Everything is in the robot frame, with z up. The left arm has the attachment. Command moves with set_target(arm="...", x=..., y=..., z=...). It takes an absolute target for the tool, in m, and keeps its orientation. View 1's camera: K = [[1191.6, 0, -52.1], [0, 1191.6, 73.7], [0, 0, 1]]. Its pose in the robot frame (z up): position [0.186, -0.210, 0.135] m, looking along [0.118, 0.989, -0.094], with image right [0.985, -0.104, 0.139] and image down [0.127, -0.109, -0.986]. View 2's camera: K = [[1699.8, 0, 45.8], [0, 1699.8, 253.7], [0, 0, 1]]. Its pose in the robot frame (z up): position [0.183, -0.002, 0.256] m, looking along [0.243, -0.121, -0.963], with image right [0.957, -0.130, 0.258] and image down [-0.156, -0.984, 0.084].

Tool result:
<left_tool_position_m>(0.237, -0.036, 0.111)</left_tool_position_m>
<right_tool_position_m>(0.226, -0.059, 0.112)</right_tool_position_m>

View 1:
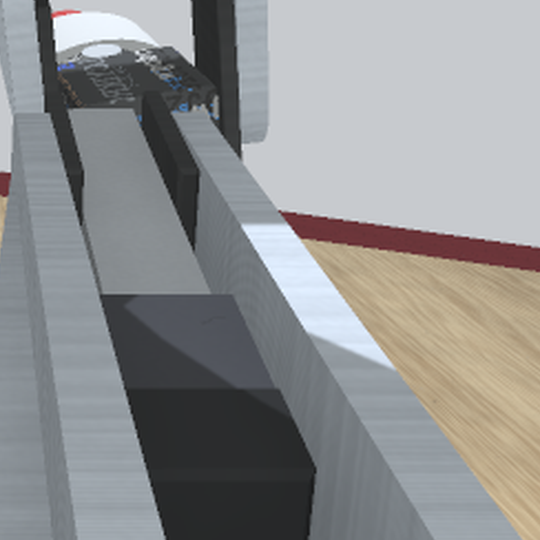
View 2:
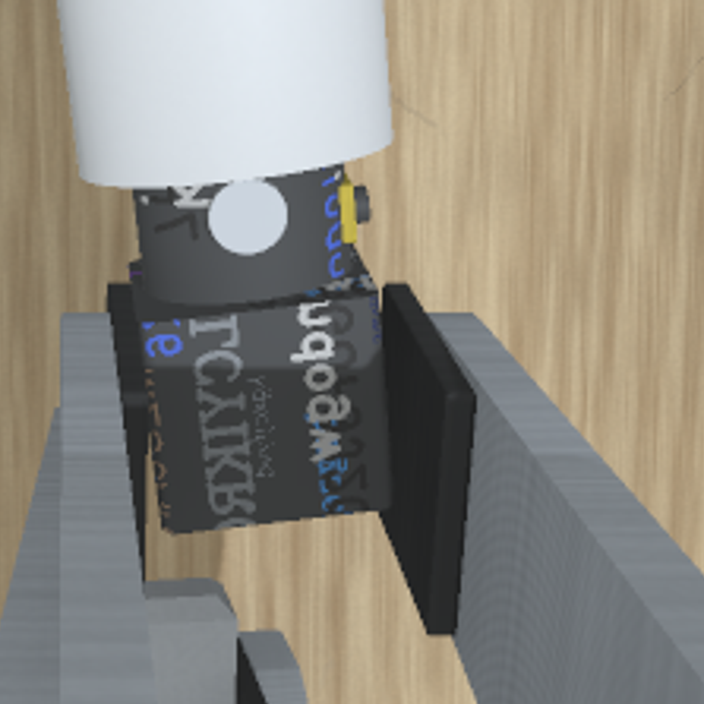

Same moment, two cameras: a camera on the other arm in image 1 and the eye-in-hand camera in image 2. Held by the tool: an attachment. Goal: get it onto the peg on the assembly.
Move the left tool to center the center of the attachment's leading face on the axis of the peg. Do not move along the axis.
set_target(arm="left", x=0.226, y=-0.036, z=0.116)
